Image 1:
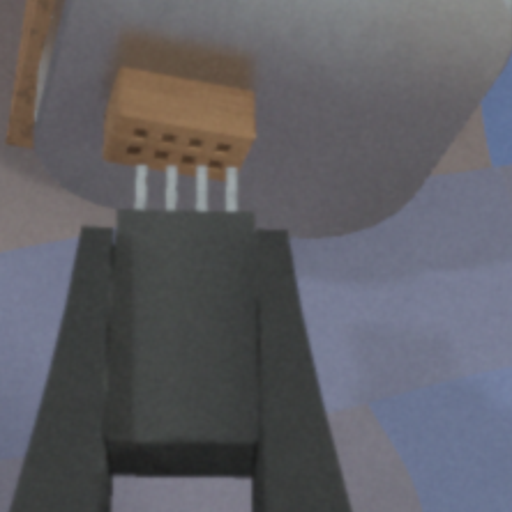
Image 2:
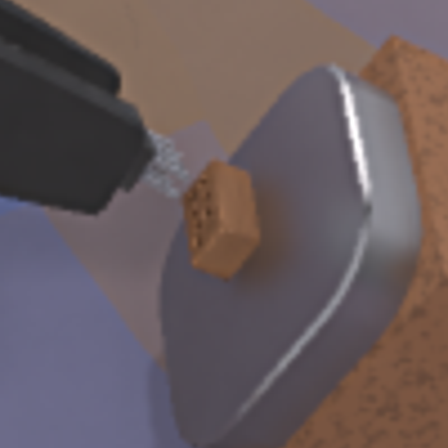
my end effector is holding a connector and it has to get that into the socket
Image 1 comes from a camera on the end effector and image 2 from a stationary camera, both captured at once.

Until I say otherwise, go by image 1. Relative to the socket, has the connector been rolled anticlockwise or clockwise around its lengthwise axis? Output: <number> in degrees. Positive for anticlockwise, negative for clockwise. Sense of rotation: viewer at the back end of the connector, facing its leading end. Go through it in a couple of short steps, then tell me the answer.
Across its leading end, its midline runs from (137, 178) to (235, 180)
Matched to the socket, that would run from (138, 170) to (233, 187)
So it's rolled about 14° anticlockwise
So: 14
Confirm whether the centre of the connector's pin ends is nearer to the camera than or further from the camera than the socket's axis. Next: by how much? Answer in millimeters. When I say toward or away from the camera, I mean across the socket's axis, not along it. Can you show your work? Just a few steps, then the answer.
Image 1: leading end at (186, 179), socket at (178, 150)
Image 2: leading end at (174, 170), socket at (201, 211)
Let g be the gap along the axis, d the offset away from image 1's camera, and s the offset to the right in image 1
s ≈ 0.8 mm
In image 1 it looks 2.4 mm out along the axis: 0.79 g + 0.62 d = 2.4
In image 2 it looks -3.3 mm across the axis (down is positive): 0.93 d + 0.37 s = -3.3
Solving: g = 6.1 mm, d = -3.9 mm
So: 3.9 mm nearer
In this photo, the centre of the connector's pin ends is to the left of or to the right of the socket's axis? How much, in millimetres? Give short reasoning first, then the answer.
Leading end at (186, 179), socket at (178, 150)
Gap along the axis ≈ 6.1 mm
Pushed straight in, it lands at (187, 123)
Its miss has a component of 8.5 px to the right
Scale that way ≈ 11.19 px/mm
Offset = 8.5 / 11.19 = 0.8 mm
So: 0.8 mm right
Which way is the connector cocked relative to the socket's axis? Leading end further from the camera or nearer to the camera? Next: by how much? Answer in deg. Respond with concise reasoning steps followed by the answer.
If it were straight, the connector would be seen about 53° from end-on
It's seen about 49° from end-on
Its back end leans 53 - 49 = 4° nearer to the camera, so its leading end points further from the camera
So: 4 degrees further
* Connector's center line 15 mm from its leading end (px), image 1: (184, 322)
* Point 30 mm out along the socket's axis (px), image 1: (174, 449)
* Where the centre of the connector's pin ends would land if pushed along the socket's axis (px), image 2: (218, 188)
